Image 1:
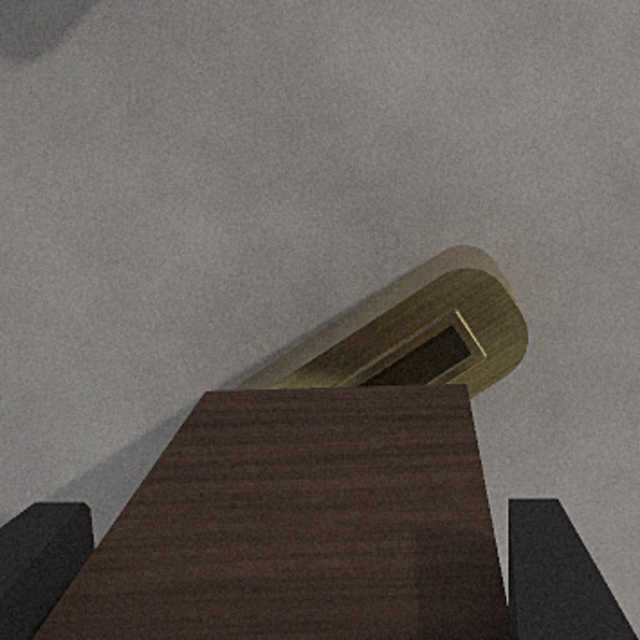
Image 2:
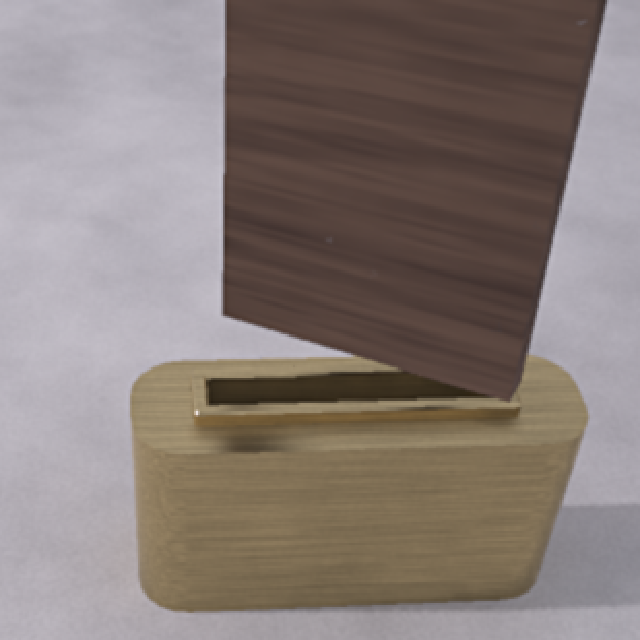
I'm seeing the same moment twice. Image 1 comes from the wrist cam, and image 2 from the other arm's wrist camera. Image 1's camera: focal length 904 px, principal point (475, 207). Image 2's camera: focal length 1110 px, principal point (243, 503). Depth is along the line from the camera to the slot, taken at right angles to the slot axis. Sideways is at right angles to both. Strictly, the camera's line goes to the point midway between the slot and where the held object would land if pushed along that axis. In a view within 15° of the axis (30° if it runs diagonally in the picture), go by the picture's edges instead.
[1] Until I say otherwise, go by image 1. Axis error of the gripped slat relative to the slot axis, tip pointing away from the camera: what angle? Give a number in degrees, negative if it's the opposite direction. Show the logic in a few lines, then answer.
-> If it were straight, the gripped slat would be seen about 18° from end-on
It's seen about 20° from end-on
Its rear end leans 20 - 18 = 2° away from the camera, so its tip points towards the camera
Final answer: -2

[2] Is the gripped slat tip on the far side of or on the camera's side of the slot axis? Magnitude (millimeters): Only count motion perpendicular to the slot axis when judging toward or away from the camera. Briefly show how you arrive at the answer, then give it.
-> Image 1: tip at (337, 402), slot at (358, 407)
Image 2: tip at (366, 348), slot at (355, 386)
Let g be the gap along the axis, d the offset away from image 1's camera, and s the offset to the right in image 1
s ≈ -4.0 mm
In image 1 it looks 0.2 mm out along the axis: 0.3 g + 0.95 d + 0.03 s = 0.2
In image 2 it looks 6.0 mm out along the axis: 0.79 g + 0.47 d + 0.4 s = 6.0
Solving: g = 11.6 mm, d = -3.3 mm
Final answer: 3.3 mm to the camera's side

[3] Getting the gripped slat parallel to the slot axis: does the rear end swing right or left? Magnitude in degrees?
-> 3° left

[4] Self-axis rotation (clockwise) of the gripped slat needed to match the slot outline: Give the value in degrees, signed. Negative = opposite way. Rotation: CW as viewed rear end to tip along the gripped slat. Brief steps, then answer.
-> Across its tip, its midline runs from (206, 406) to (466, 398)
Matched to the slot, that would run from (230, 472) to (446, 331)
So it's rolled about 33° clockwise
Final answer: -33
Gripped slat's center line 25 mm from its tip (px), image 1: (325, 455)
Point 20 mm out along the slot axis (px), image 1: (347, 440)
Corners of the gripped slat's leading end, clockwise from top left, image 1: (205, 390), (466, 383), (466, 413), (207, 421)
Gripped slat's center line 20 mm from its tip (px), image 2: (379, 231)
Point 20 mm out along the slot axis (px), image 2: (368, 284)
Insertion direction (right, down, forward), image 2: [-0.03, 0.71, 0.70]
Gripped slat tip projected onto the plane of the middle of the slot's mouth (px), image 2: (358, 406)
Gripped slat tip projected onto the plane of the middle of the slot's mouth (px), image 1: (345, 385)

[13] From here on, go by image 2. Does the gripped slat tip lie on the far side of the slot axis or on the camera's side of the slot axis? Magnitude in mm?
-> 5.2 mm to the camera's side

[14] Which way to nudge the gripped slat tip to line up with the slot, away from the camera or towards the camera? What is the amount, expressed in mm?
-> 5.2 mm away
